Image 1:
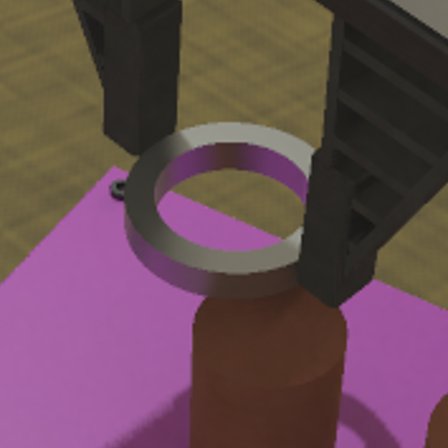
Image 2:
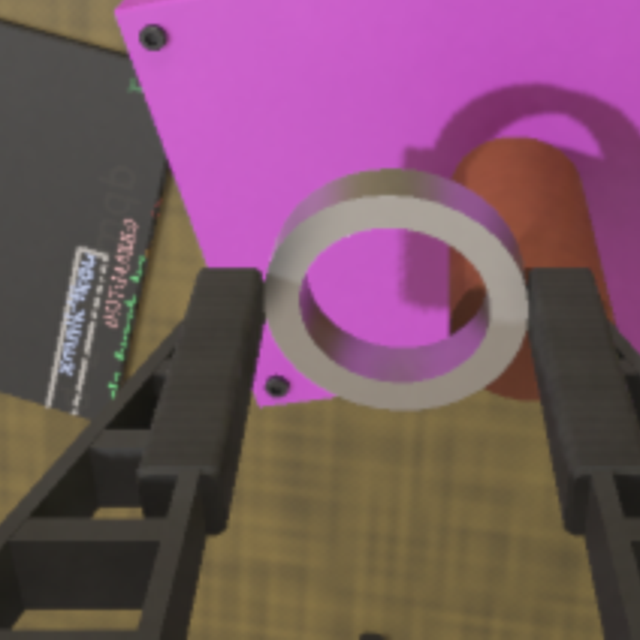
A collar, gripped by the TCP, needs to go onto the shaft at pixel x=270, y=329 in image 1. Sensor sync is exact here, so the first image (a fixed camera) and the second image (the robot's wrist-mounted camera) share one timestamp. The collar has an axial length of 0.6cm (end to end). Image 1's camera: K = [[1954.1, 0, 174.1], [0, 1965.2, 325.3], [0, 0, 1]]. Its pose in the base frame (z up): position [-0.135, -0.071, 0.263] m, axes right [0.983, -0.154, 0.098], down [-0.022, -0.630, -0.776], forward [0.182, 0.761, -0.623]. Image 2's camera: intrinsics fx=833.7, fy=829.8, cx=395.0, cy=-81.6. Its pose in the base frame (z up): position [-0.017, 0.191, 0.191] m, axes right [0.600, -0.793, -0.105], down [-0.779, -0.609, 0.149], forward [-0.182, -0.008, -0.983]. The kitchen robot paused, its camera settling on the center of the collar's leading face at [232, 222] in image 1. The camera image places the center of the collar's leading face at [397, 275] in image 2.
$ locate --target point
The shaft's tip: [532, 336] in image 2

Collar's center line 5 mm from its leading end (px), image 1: [233, 198]
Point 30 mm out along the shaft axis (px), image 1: [280, 175]
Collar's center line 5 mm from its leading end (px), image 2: [394, 303]
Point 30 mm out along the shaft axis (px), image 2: [558, 571]
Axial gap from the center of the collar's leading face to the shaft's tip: 2 mm
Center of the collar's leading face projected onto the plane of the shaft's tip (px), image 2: [398, 265]
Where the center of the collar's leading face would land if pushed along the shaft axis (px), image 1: [231, 231]

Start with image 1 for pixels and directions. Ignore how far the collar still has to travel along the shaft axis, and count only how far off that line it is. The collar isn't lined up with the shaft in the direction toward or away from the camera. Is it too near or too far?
Too far

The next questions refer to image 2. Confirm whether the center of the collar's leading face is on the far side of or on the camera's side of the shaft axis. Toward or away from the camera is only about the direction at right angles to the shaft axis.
Camera's side

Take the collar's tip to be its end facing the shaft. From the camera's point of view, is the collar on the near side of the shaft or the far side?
The near side.
